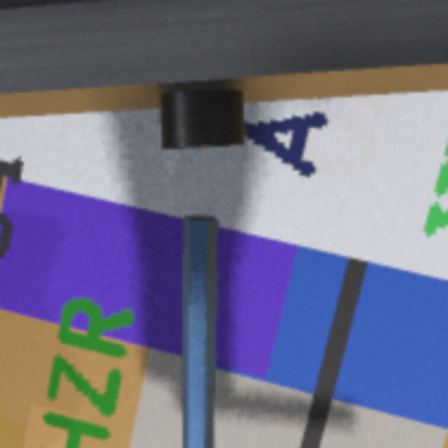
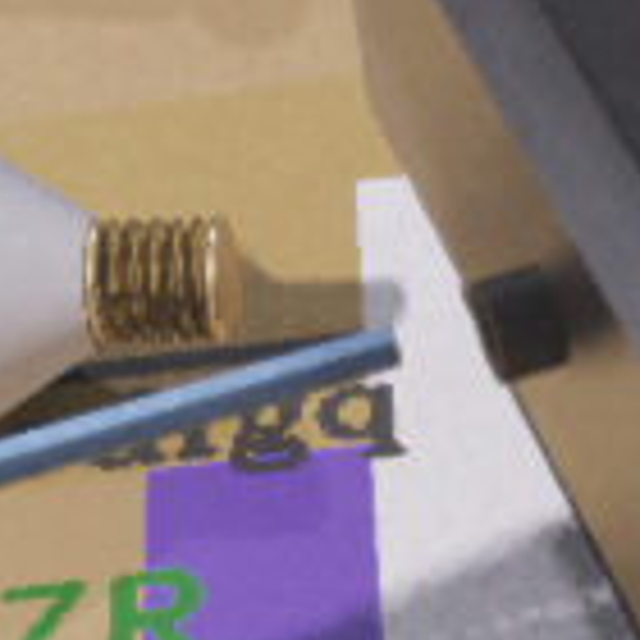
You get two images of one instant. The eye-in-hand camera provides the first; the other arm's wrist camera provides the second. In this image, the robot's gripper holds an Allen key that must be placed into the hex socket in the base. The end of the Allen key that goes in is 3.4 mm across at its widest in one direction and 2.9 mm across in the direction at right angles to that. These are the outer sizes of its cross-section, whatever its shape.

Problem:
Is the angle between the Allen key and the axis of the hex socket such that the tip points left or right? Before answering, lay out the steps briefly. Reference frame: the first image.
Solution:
Tip at (200, 216)
20 mm back along its center line: (198, 412)
If it were straight, that would be at (208, 416)
The difference has a component of 10.2 px left
At about 9.88 px/mm, that's 10.2 / 9.88 = 1.0 mm
Its tail end leans asin(1.0 / 20) = 3° that way, so its tip points right
Answer: right
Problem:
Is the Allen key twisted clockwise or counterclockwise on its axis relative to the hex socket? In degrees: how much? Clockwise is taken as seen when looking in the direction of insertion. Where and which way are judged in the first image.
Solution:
Hard to tell from this view: probably between 19 degrees clockwise and 14 degrees counterclockwise. I'd look again from closer, or from another side.
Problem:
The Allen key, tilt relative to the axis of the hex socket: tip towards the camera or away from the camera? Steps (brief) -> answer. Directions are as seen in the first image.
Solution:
If it were straight, the Allen key would be seen about 93° from end-on
It's seen about 97° from end-on
Its tail end leans 97 - 93 = 4° away from the camera, so its tip points towards the camera
Answer: towards
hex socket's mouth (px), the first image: (203, 147)
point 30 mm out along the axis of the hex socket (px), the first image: (215, 446)
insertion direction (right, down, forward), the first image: [-0.05, -0.98, -0.18]
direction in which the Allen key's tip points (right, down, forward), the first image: [0.00, -0.97, -0.25]
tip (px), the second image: (397, 345)
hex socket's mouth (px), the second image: (486, 334)
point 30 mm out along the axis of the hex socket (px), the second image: (82, 456)
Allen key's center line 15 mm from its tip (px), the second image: (195, 406)
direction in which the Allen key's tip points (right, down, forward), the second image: [0.93, -0.28, 0.23]
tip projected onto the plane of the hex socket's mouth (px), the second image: (483, 319)
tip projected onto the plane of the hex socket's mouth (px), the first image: (197, 147)
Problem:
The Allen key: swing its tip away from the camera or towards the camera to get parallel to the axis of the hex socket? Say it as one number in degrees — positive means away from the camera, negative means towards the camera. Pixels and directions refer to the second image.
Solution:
5
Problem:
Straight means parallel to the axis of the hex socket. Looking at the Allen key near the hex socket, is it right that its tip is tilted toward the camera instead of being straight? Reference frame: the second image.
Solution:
Yes
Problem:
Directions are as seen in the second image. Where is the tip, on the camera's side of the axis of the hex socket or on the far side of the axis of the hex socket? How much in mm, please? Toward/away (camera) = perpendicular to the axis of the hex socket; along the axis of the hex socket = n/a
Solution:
0.5 mm to the camera's side
